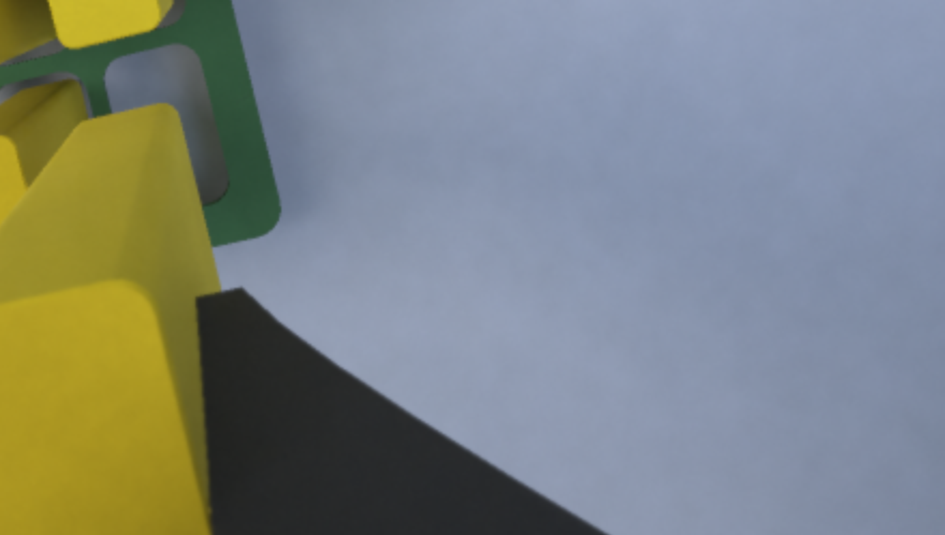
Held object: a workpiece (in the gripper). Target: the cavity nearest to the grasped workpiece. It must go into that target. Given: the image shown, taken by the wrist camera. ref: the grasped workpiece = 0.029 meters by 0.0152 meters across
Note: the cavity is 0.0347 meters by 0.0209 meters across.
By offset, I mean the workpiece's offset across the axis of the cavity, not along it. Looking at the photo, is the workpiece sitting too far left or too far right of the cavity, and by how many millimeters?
Too far left, 1 mm

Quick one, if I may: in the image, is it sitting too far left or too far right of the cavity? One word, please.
left
